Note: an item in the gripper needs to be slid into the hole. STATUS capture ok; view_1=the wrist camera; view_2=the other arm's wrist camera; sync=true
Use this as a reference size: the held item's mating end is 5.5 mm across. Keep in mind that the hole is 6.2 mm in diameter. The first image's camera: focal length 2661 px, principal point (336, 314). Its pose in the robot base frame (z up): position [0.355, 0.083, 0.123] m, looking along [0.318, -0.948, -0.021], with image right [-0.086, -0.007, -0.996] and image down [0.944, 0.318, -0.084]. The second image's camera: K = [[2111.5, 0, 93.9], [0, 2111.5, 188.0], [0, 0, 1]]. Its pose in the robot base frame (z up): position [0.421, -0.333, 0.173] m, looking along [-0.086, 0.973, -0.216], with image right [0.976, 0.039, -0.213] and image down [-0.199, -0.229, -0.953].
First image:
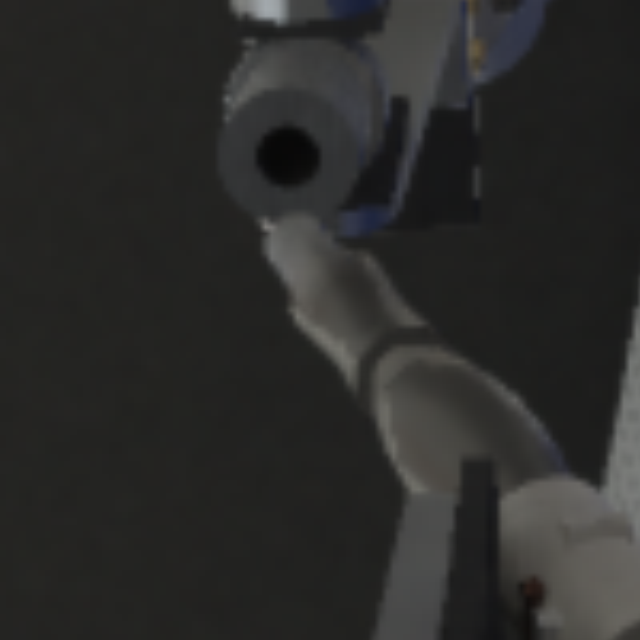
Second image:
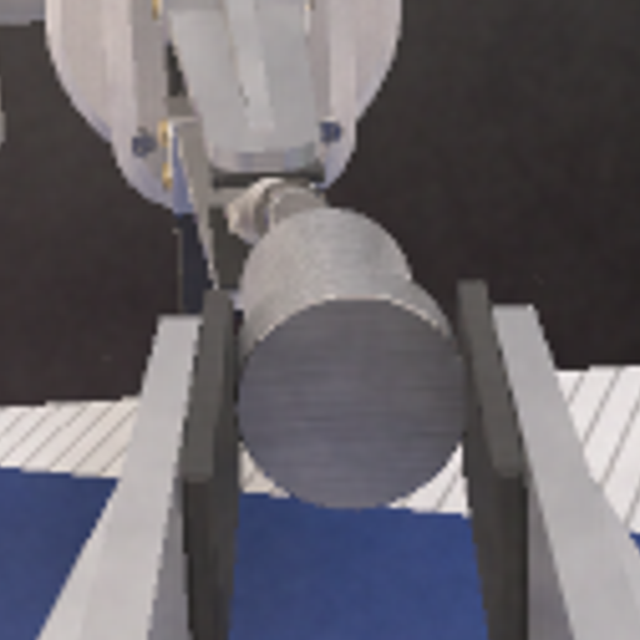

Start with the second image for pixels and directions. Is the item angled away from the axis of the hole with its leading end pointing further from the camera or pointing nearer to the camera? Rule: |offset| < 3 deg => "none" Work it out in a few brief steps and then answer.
Leading end at (300, 216)
50 mm back along its center line: (278, 216)
If it were straight, that would be at (270, 84)
The difference has a component of 123.8 px further from the camera
At about 8.01 px/mm, that's 123.8 / 8.01 = 15.5 mm
Its rear end leans asin(15.5 / 50) = 18° that way, so its leading end points nearer to the camera
Final answer: nearer
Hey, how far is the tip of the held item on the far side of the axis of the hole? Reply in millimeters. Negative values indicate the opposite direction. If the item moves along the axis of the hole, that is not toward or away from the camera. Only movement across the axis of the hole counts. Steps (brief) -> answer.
The second image: leading end at (300, 216), hole at (325, 288)
The first image: leading end at (295, 243), hole at (288, 157)
Let g be the gap along the axis, d the offset away from the second image's camera, and s the offset to the right in the second image
s ≈ -0.7 mm
In the second image it looks 7.2 mm out along the axis: 0.36 g - 0.93 d - 0.01 s = 7.2
In the first image it looks 3.4 mm across the axis (right is positive): 0.97 d + 0.26 s = 3.4
Solving: g = 29.5 mm, d = 3.7 mm
Final answer: 3.7
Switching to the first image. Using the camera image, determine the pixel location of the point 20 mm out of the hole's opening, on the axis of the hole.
(265, 214)
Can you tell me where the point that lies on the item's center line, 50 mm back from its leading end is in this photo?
(455, 435)
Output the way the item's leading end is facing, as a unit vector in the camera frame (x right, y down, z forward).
[-0.23, -0.29, 0.93]
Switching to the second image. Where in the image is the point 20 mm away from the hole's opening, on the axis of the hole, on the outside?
(307, 212)
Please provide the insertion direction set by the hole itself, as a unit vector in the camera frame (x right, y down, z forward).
[-0.02, 0.30, -0.95]
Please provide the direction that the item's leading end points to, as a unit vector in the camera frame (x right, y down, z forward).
[-0.04, -0.01, -1.00]
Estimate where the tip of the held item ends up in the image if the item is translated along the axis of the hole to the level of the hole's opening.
(326, 330)
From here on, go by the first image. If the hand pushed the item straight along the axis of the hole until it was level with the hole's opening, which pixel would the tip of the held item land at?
(326, 155)
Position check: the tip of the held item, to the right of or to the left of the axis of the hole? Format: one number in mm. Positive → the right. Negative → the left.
3.4
